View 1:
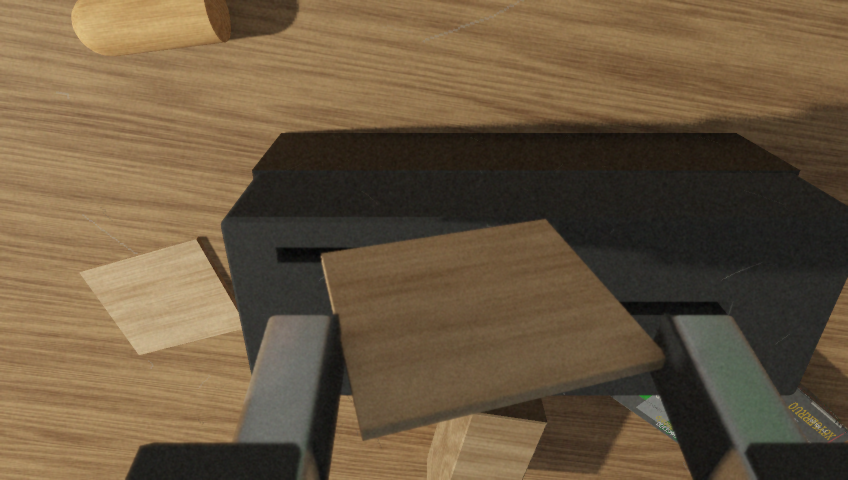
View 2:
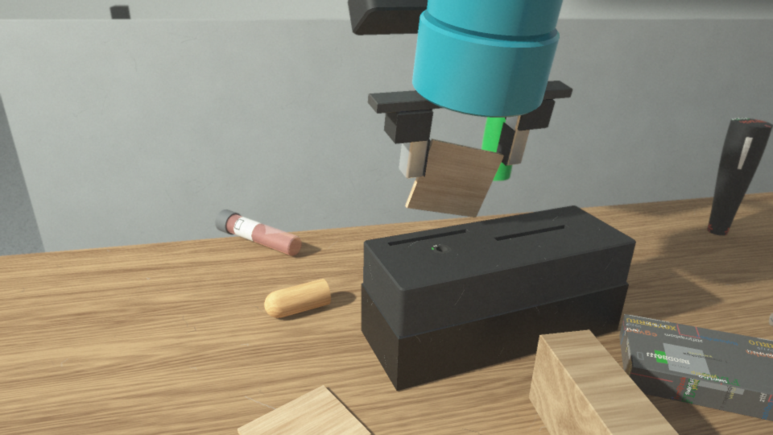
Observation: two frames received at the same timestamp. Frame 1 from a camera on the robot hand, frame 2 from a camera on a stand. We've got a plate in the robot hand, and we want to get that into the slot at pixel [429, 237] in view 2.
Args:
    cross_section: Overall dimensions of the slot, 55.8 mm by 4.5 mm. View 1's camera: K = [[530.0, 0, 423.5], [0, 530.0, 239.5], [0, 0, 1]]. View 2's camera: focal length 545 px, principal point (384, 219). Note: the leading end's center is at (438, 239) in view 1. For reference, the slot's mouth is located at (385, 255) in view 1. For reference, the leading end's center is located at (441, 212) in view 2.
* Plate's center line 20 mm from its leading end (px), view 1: (469, 294)
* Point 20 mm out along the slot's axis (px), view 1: (379, 300)
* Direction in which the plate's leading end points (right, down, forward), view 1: [-0.28, -0.55, 0.78]
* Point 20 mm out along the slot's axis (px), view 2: (431, 208)
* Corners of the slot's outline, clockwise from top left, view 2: (387, 242), (466, 228), (469, 231), (390, 245)
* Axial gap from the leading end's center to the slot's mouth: 10.7 mm
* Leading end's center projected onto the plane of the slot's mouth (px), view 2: (440, 226)
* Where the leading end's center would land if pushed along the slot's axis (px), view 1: (437, 219)
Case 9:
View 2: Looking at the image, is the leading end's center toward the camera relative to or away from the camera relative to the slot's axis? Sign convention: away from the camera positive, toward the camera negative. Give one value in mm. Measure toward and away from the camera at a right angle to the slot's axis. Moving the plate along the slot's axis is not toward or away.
15.6
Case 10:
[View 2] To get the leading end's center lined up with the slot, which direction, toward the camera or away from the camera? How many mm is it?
15.6 mm toward
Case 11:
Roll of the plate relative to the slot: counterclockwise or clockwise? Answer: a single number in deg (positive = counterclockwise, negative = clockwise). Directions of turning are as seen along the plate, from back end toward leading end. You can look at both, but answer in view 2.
0
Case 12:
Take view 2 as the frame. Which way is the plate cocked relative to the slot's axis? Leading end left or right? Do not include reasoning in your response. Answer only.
Left
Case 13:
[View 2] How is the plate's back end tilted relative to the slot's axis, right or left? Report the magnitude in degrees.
18° right
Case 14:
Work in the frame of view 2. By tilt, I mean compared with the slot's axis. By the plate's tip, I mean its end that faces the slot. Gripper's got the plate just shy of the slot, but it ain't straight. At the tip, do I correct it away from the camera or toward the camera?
Away
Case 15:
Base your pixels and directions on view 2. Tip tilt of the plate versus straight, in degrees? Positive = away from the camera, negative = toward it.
-2°
